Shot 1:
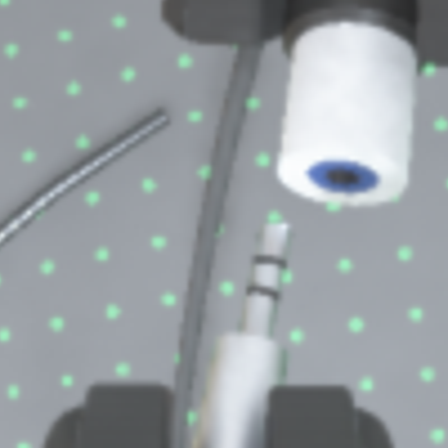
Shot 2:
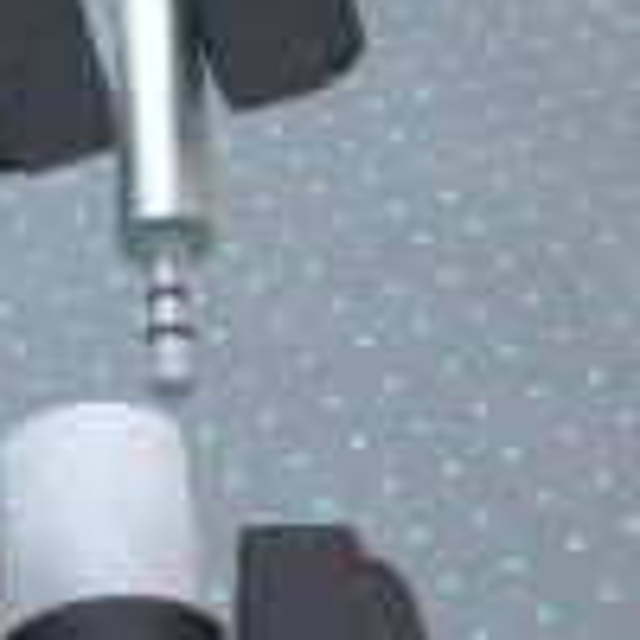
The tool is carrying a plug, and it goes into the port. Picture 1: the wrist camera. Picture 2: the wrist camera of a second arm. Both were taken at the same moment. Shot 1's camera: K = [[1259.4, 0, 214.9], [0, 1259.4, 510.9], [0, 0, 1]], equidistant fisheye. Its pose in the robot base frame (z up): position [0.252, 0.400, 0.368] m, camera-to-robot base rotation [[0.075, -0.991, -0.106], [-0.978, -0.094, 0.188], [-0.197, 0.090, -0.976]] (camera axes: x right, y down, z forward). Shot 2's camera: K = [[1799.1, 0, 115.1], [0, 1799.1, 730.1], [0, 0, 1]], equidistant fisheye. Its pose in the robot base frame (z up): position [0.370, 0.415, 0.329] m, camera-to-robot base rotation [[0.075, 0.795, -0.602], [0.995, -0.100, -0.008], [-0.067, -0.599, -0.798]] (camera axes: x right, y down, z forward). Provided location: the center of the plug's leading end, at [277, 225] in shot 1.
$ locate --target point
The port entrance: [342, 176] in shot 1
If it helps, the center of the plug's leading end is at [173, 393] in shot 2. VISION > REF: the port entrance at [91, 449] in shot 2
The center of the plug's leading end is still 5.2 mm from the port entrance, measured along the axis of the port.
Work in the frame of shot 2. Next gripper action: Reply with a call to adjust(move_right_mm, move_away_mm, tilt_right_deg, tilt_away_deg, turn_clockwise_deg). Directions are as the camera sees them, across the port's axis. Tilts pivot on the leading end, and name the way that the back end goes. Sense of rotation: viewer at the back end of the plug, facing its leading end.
adjust(-6.6, -2.2, -4, 1, 0)
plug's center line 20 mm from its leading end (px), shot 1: [240, 403]
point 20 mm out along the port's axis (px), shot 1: [322, 355]
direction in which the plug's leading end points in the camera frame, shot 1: [0.20, -0.96, 0.19]
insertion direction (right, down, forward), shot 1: [0.13, -0.97, 0.19]
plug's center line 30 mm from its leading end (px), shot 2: [158, 87]
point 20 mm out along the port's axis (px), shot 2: [69, 228]
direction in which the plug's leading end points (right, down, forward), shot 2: [0.03, 0.95, -0.32]
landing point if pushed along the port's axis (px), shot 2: [180, 453]
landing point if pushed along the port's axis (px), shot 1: [282, 182]
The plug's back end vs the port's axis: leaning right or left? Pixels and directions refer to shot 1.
left
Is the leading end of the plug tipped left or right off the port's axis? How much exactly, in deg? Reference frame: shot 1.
right, 4 degrees
